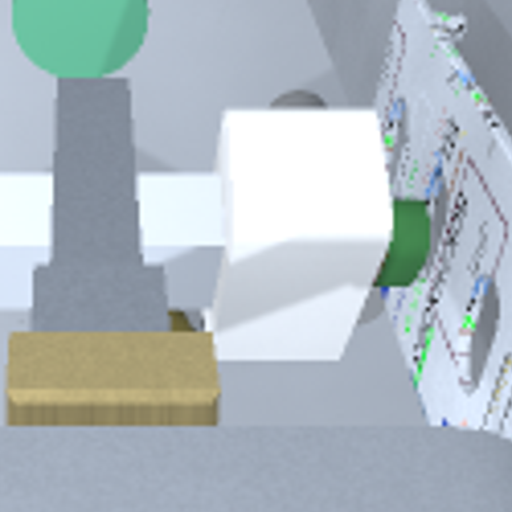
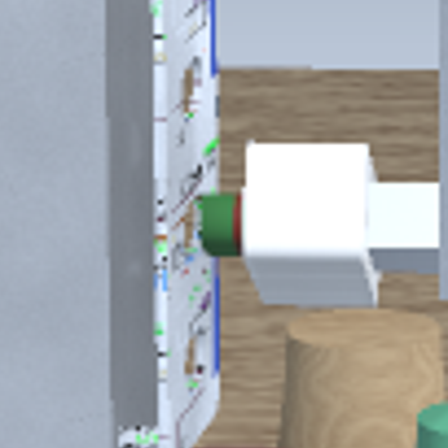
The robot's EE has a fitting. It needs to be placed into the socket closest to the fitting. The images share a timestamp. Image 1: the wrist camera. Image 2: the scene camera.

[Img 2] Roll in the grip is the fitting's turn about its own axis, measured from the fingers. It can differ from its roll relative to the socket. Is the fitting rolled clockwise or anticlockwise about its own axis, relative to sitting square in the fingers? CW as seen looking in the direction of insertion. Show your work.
Across its leading end, its midline runs from [202, 249] to [205, 199]
Square in the fingers, that would run from [204, 249] to [203, 199]
So it's rolled about 27° clockwise
So: Clockwise
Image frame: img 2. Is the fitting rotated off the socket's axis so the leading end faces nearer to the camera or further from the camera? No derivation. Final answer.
Nearer
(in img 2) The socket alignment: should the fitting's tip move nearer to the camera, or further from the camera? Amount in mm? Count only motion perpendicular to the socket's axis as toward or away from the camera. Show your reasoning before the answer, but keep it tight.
Img 2: leading end at [204, 224], socket at [193, 225]
Img 1: leading end at [416, 243], socket at [430, 229]
Let g be the gap along the axis, d the offset away from img 2's camera, and s the offset downward in img 2
s ≈ -0.2 mm
In img 2 it looks 1.8 mm out along the axis: 0.98 g + 0.21 d = 1.8
In img 1 it looks 2.2 mm across the axis (down is positive): 0.69 d - 0.72 s = 2.2
Solving: g = 1.2 mm, d = 3.0 mm
So: Nearer, 3.0 mm
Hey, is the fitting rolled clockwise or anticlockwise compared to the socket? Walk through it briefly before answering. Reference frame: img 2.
Across its leading end, its midline runs from [202, 249] to [205, 199]
Matched to the socket, that would run from [204, 249] to [203, 199]
So it's rolled about 27° clockwise
So: Clockwise
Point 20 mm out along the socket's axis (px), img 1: [295, 218]
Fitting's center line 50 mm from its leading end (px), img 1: [80, 243]
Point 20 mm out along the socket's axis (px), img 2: [305, 229]
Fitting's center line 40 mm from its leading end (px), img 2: [429, 228]
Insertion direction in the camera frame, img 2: [-0.98, -0.03, 0.18]
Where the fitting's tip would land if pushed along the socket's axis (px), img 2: [197, 224]
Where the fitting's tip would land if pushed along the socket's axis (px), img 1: [424, 243]
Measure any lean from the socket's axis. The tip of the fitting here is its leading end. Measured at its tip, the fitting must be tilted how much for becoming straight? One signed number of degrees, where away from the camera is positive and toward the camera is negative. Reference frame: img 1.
+3°
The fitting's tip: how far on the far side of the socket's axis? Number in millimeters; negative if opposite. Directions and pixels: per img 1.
2.1
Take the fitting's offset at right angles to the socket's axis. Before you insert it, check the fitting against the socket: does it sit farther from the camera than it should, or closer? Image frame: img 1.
Farther
